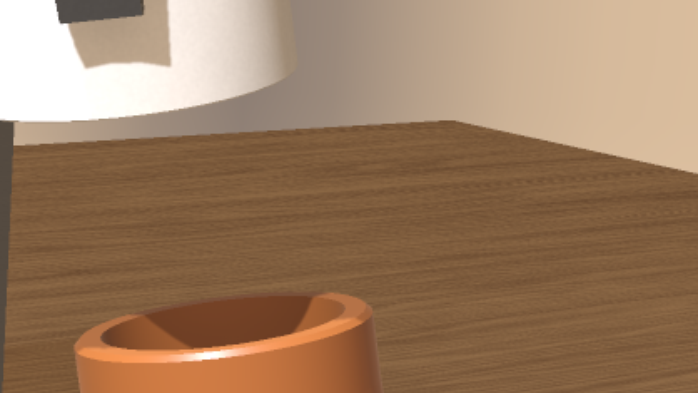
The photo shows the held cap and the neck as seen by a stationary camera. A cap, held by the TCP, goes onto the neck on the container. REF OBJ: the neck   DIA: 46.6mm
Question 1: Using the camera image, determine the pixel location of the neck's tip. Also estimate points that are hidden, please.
(223, 322)

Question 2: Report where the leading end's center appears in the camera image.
(130, 83)

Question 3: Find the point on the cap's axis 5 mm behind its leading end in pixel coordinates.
(125, 51)

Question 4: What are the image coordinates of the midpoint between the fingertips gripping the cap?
(117, 5)

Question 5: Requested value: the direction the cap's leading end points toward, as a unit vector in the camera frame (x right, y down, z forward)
[0.08, 0.95, 0.30]

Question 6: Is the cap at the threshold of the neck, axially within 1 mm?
No

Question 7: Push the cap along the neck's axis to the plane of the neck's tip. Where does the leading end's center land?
(163, 327)

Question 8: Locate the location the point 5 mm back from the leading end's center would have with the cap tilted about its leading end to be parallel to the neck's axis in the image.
(125, 51)

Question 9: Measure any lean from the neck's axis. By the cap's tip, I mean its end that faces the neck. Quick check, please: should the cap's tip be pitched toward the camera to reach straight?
Yes

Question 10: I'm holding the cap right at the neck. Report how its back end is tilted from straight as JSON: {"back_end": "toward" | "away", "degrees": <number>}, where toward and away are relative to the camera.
{"back_end": "toward", "degrees": 4}

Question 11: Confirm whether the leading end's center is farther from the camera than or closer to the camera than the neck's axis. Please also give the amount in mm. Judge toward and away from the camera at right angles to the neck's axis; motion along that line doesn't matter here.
2 mm farther
